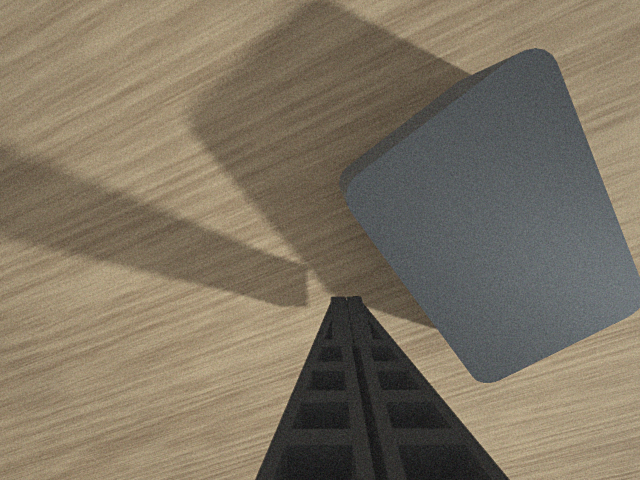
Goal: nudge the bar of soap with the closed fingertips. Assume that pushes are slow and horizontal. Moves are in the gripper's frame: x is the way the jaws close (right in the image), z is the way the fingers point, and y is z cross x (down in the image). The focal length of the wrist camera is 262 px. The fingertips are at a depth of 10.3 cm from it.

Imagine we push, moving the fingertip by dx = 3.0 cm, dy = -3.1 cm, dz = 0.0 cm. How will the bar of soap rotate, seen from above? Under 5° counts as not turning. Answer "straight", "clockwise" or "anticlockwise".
clockwise

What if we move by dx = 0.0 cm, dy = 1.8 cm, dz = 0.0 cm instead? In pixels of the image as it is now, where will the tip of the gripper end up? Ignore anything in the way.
(343, 353)
